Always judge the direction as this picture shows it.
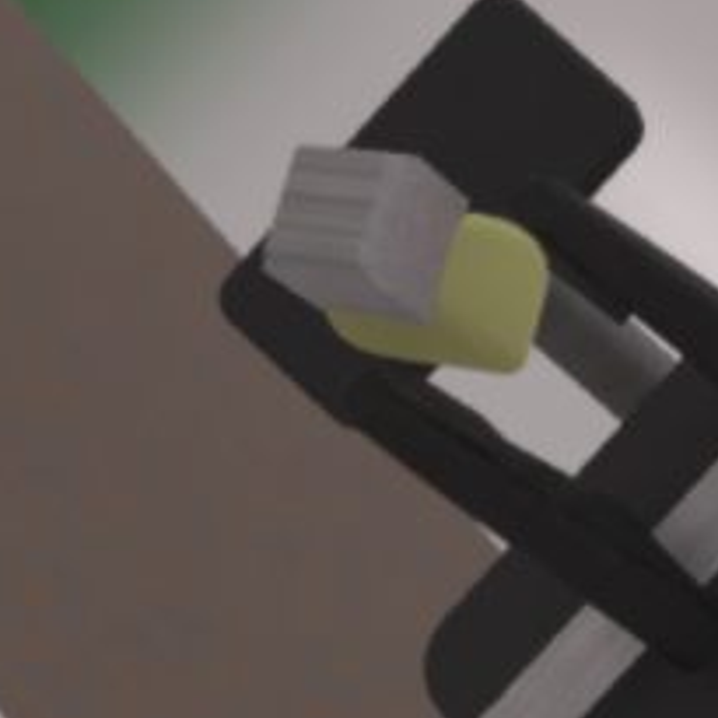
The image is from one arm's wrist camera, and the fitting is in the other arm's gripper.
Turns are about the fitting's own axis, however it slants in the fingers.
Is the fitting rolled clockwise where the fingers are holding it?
No
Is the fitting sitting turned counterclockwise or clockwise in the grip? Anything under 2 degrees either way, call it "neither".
Counterclockwise
